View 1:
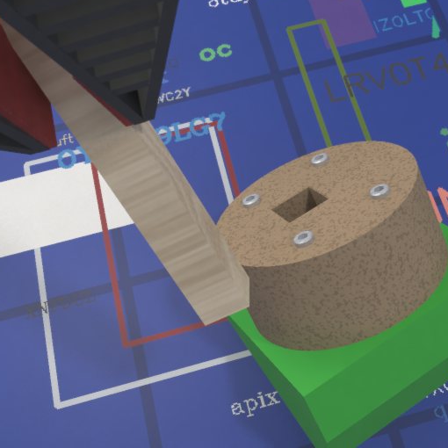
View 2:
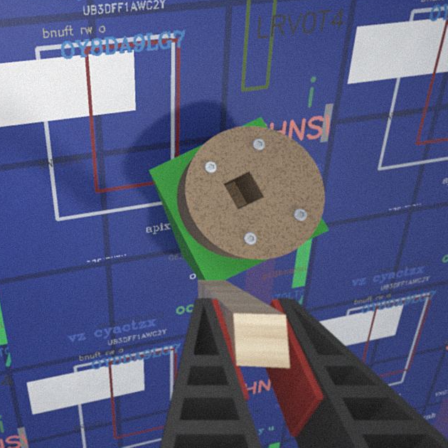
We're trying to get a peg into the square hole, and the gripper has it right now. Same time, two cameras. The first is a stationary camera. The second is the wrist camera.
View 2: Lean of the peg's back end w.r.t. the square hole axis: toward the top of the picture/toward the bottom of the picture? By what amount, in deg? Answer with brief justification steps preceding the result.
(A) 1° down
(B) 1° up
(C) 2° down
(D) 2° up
Leading end at (212, 293)
50 mm back along its center line: (239, 320)
If it were straight, that would be at (256, 312)
The difference has a component of 7.5 px toward the bottom of the picture
At about 4.22 px/mm, that's 7.5 / 4.22 = 1.8 mm
Its back end leans asin(1.8 / 50) = 2° that way, so its leading end points toward the top of the picture
Answer: C
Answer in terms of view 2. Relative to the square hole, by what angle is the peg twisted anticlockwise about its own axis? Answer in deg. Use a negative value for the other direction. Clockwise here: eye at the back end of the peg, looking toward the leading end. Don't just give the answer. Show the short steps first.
Across its leading end, its midline runs from (211, 280) to (212, 307)
Matched to the square hole, that would run from (205, 281) to (218, 306)
So it's rolled about 25° clockwise
Answer: -25
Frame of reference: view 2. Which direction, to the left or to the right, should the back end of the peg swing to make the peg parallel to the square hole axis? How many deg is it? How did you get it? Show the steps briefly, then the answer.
Leading end at (212, 293)
50 mm back along its center line: (239, 320)
If it were straight, that would be at (256, 312)
The difference has a component of 17.0 px to the left
At about 4.14 px/mm, that's 17.0 / 4.14 = 4.1 mm
Its back end leans asin(4.1 / 50) = 5° that way, so its leading end points to the right
Answer: 5° right
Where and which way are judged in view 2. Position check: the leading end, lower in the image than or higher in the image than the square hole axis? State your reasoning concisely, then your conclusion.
Leading end at (212, 293), square hole at (243, 190)
Gap along the axis ≈ 4.3 mm
Pushed straight in, it lands at (209, 292)
Its miss has a component of 102.8 px toward the bottom of the picture
Scale that way ≈ 2.62 px/mm
Offset = 102.8 / 2.62 = 39.2 mm
Answer: lower
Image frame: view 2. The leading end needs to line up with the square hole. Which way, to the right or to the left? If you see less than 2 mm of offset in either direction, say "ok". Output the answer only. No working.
right
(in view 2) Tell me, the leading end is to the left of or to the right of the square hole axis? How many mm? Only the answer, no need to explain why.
15.5 mm left
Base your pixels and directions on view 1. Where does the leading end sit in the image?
(227, 301)
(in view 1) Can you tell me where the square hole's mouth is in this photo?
(299, 203)
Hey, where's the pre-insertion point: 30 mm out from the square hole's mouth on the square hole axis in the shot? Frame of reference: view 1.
(251, 96)
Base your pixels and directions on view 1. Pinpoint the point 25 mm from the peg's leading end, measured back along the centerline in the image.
(165, 207)
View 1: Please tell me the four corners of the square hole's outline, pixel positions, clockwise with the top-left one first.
(270, 208), (308, 185), (328, 198), (289, 222)
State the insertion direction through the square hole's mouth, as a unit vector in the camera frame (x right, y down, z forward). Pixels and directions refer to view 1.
[0.36, 0.83, 0.43]
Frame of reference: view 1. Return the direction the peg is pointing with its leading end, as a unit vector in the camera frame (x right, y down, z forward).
[0.43, 0.78, 0.45]
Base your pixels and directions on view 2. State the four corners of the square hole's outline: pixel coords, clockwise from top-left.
(223, 183), (249, 171), (264, 196), (238, 209)
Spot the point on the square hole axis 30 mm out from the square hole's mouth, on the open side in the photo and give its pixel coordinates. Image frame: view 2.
(271, 175)
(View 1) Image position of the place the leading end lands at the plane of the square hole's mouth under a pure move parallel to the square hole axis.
(236, 317)
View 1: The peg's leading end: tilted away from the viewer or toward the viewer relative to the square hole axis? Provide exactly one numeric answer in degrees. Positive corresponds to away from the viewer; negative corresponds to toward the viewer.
1
